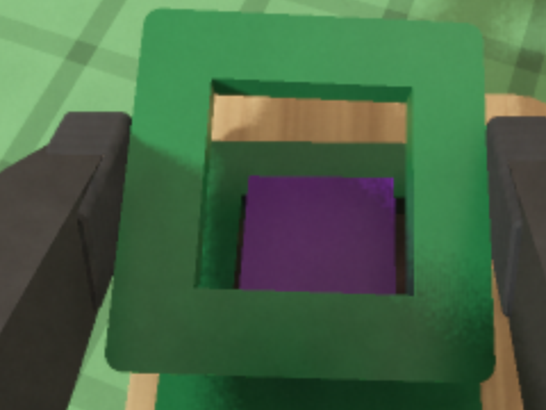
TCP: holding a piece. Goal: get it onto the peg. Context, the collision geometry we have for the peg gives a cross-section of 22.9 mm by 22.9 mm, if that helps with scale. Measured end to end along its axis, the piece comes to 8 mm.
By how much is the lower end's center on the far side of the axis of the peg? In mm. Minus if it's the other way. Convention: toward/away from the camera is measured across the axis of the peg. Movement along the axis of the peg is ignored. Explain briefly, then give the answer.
Lower end at [307, 194], peg at [318, 247]
Gap along the axis ≈ 8.3 mm
Pushed straight on, it lands at [309, 215]
Its miss has a component of 32.1 px farther from the camera
Scale that way ≈ 6.28 px/mm
Offset = 32.1 / 6.28 = 5.1 mm
Answer: +5.1
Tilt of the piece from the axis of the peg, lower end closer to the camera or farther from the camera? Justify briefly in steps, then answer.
Lower end at [307, 194]
10 mm back along its center line: [309, 179]
If it were straight, that would be at [303, 164]
The difference has a component of 14.2 px closer to the camera
At about 6.78 px/mm, that's 14.2 / 6.78 = 2.1 mm
Its top leans asin(2.1 / 10) = 12° that way, so its lower end points farther from the camera
Answer: farther
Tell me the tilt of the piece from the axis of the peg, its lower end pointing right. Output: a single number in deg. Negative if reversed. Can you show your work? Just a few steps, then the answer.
Lower end at [307, 194]
10 mm back along its center line: [309, 179]
If it were straight, that would be at [303, 164]
The difference has a component of 4.0 px right
At about 7.39 px/mm, that's 4.0 / 7.39 = 0.5 mm
Its top leans asin(0.5 / 10) = 3° that way, so its lower end points left
Answer: -3
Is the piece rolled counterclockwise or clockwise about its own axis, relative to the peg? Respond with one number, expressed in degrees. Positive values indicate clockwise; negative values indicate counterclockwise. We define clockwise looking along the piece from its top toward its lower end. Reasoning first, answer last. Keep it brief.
Across its lower end, its midline runs from [134, 187] to [476, 200]
Matched to the peg, that would run from [134, 187] to [476, 200]
So it's rolled about 0°
Answer: 0
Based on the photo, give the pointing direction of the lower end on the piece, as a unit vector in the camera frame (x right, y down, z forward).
[-0.06, 0.36, 0.93]
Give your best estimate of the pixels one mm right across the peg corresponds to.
6.6
